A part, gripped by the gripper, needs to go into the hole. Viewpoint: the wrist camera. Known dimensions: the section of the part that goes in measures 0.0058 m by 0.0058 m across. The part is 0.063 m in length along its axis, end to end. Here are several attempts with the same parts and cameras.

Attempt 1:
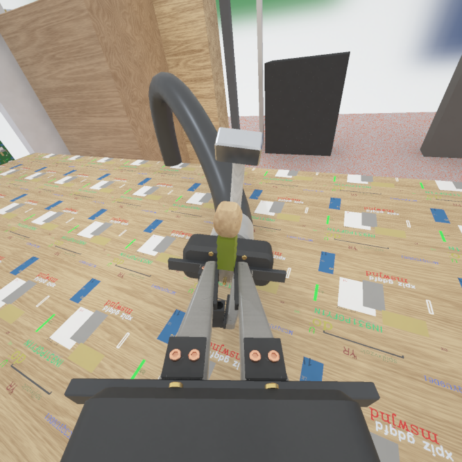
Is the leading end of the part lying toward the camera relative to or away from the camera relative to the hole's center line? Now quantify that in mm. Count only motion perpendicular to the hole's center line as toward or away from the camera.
away, 6 mm

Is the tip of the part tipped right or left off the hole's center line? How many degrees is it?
right, 3°

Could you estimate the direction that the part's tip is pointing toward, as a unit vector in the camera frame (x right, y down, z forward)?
[-0.03, 0.77, 0.64]

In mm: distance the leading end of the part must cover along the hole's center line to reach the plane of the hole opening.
19 mm

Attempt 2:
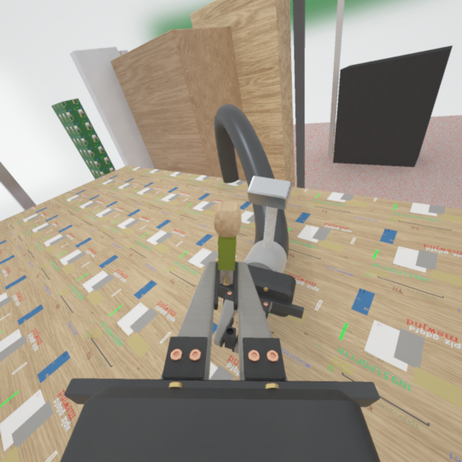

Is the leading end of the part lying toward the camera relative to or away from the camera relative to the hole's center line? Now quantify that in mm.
away, 1 mm

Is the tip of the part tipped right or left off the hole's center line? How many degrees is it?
left, 2°

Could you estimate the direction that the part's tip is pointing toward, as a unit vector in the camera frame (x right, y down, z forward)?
[-0.03, 0.77, 0.64]

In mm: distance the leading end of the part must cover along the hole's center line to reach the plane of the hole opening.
67 mm

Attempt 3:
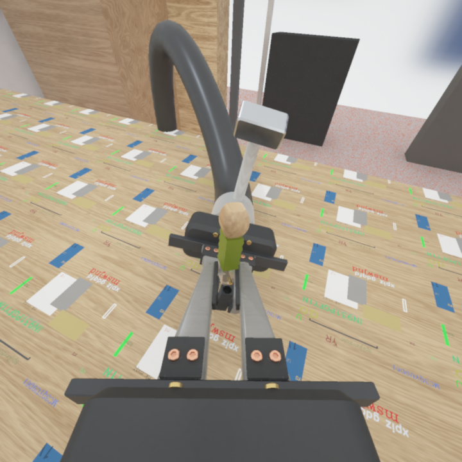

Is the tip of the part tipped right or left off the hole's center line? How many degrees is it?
right, 8°

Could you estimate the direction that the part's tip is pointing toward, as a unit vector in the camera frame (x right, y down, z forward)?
[-0.11, 0.76, 0.64]

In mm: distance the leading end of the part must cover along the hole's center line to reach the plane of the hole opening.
8 mm

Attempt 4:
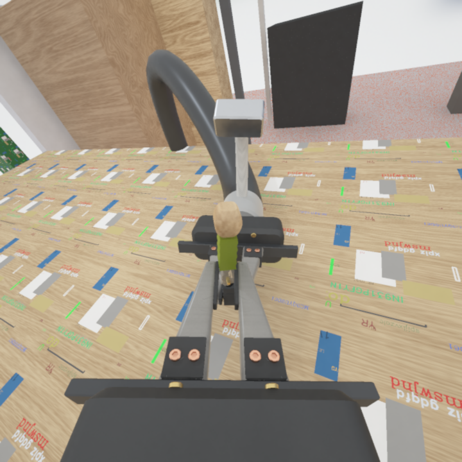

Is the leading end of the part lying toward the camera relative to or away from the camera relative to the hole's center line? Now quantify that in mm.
toward, 3 mm

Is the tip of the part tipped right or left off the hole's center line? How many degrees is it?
left, 3°

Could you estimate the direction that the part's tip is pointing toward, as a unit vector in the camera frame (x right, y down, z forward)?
[-0.03, 0.77, 0.64]

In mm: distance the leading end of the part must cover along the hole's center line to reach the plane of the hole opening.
6 mm

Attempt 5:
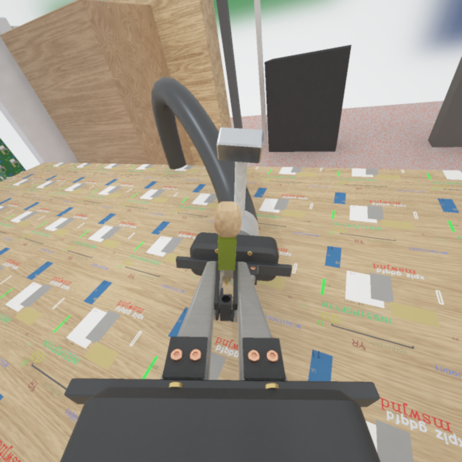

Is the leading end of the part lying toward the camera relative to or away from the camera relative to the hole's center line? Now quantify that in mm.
0 mm

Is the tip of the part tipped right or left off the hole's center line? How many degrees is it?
0°

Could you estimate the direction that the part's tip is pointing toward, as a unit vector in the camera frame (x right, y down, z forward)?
[-0.03, 0.77, 0.64]

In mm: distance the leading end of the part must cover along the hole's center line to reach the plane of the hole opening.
20 mm

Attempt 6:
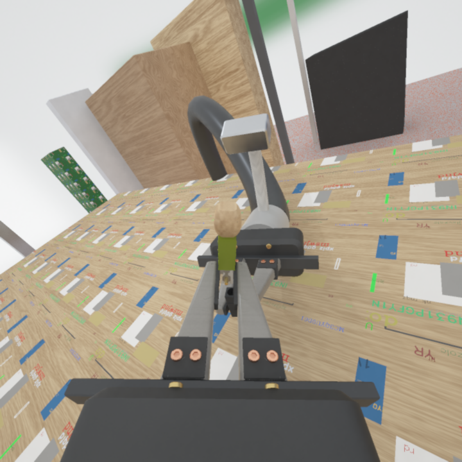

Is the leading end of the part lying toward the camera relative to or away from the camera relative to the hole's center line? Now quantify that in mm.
away, 3 mm

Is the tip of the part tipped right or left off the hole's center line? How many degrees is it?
left, 12°

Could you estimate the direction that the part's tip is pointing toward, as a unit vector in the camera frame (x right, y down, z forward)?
[-0.03, 0.77, 0.64]

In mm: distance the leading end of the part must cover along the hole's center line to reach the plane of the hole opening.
8 mm

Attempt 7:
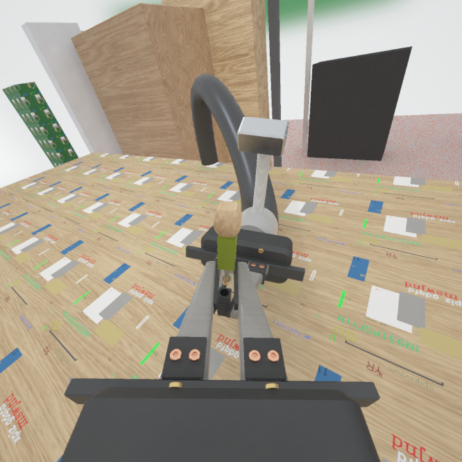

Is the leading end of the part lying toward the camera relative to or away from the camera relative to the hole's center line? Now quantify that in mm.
away, 2 mm

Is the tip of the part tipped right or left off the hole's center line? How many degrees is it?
0°

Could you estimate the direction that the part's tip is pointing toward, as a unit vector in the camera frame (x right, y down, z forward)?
[-0.03, 0.77, 0.63]

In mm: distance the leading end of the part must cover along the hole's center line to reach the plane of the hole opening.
9 mm

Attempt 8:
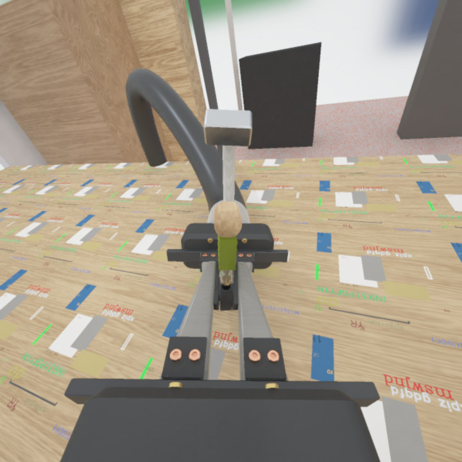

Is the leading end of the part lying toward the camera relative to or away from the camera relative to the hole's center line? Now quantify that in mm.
0 mm

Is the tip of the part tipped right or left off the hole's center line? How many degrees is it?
0°

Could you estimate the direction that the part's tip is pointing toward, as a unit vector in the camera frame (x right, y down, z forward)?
[-0.03, 0.77, 0.64]

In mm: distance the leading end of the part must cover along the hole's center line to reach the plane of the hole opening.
5 mm
